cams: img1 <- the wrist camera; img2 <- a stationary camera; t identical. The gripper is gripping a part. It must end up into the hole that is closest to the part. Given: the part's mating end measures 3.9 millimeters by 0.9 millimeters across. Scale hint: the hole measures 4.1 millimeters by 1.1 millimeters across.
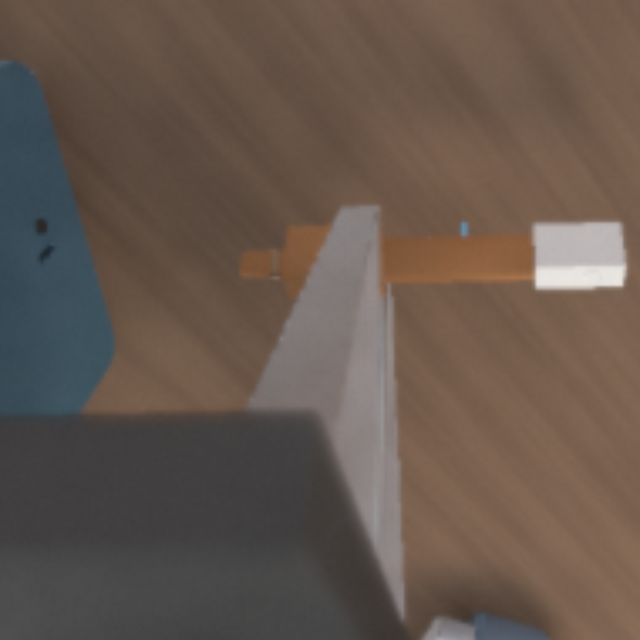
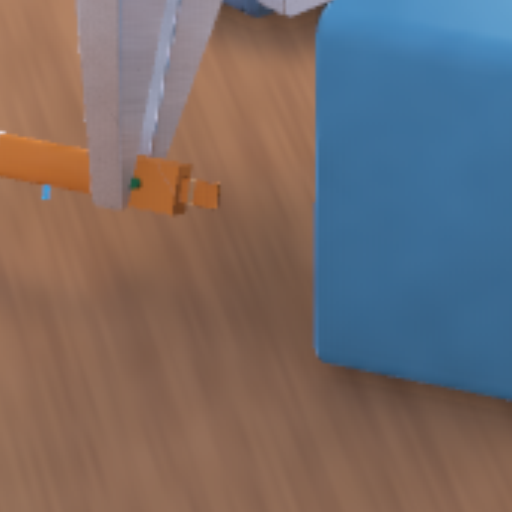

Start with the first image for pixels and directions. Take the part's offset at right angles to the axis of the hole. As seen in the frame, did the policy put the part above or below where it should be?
Below
